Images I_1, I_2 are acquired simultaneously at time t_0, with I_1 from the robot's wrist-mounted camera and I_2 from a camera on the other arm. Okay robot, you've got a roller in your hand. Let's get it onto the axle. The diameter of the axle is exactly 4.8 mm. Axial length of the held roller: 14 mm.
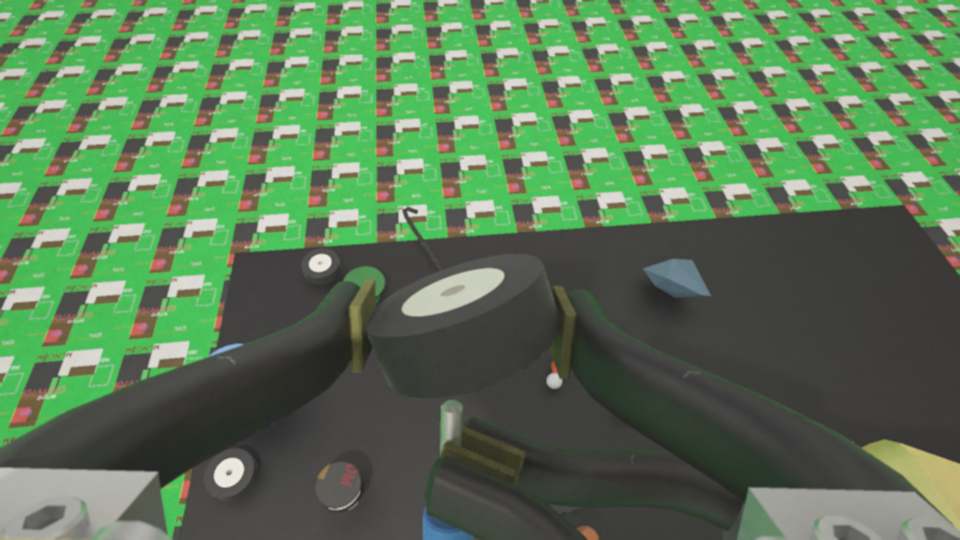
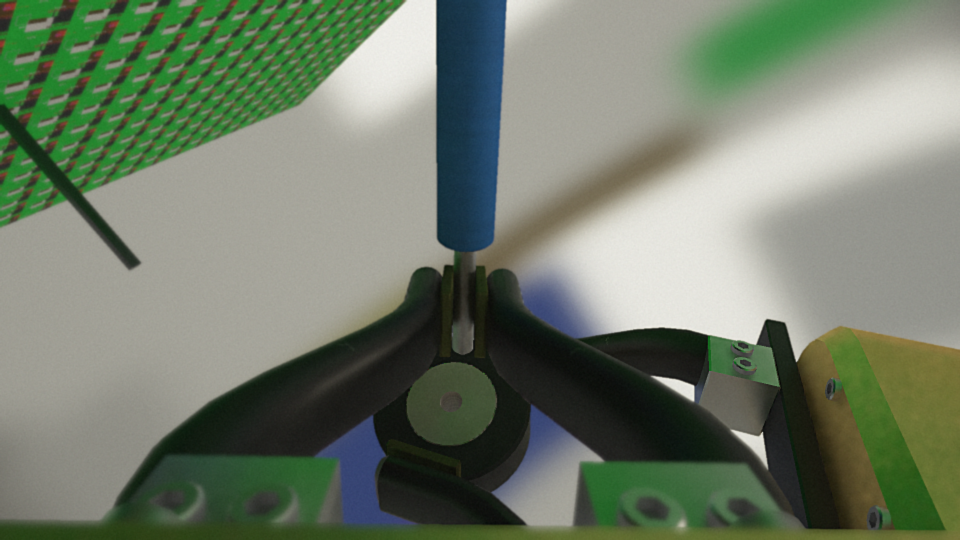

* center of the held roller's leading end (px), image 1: (473, 348)
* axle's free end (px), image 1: (452, 403)
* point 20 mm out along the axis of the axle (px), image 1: (454, 319)
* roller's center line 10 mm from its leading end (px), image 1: (458, 307)
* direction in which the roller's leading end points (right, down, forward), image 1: [0.32, 0.91, 0.27]
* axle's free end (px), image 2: (462, 350)
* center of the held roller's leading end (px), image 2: (451, 401)
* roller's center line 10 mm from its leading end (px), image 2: (455, 419)
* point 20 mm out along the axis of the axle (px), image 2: (461, 412)
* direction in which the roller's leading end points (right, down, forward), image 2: [-0.07, -0.65, -0.76]
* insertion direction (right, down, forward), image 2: [0.03, -0.87, -0.50]
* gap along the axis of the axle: 12.9 mm
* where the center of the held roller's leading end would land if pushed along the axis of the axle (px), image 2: (451, 359)
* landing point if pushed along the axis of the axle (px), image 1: (471, 401)

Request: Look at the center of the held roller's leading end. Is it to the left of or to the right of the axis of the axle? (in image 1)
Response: right

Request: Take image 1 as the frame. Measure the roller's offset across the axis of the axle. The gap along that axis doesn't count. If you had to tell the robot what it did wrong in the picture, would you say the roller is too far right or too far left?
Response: I'd say it's too far right.

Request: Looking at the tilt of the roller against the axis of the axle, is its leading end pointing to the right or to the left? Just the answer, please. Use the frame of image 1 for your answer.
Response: right

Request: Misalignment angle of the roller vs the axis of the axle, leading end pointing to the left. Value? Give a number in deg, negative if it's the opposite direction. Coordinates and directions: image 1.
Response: -21

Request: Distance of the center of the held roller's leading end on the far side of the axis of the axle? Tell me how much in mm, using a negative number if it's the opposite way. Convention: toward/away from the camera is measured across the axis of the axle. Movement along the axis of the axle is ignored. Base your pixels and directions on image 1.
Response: 1.1
